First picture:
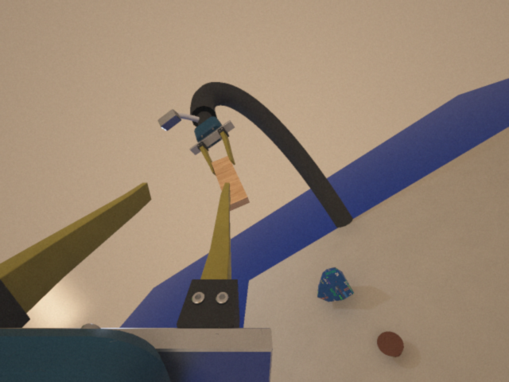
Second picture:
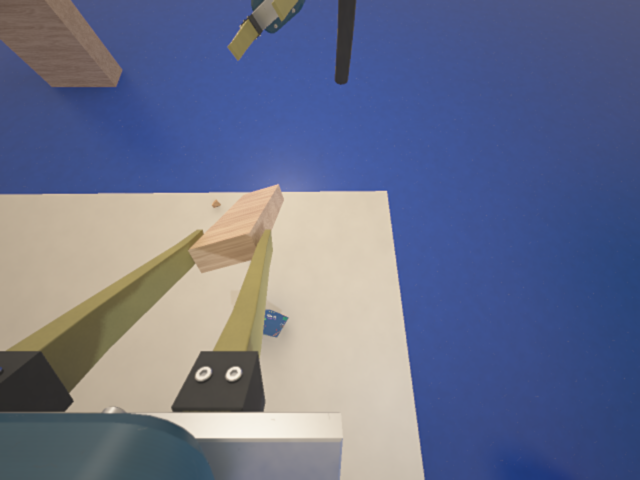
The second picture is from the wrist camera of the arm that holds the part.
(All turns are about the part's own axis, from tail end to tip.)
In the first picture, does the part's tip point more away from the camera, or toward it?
Toward

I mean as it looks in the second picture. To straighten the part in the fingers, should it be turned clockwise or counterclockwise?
Clockwise

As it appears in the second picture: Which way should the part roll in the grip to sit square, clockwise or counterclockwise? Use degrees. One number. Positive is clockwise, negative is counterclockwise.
16

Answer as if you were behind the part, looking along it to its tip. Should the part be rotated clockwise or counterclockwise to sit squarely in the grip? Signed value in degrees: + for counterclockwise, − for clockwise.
-16
